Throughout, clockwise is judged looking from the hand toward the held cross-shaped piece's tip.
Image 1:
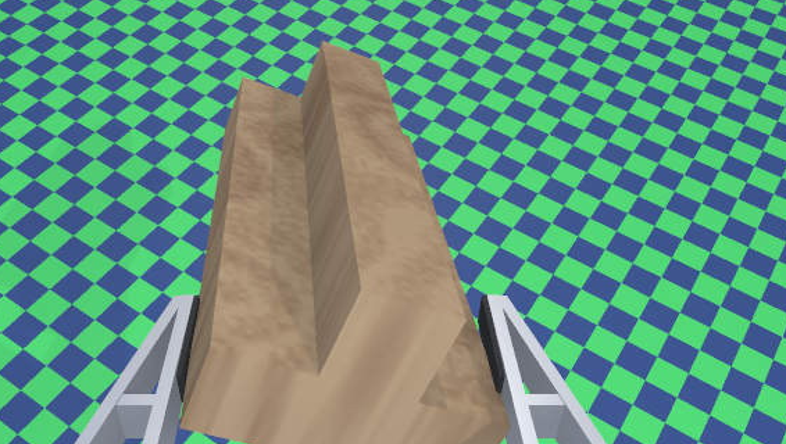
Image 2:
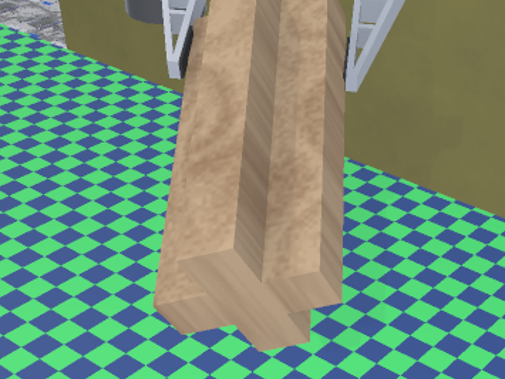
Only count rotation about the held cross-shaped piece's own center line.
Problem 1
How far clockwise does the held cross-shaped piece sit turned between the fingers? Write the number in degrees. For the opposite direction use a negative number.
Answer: 22
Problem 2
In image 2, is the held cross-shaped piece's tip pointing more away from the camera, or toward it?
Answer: toward
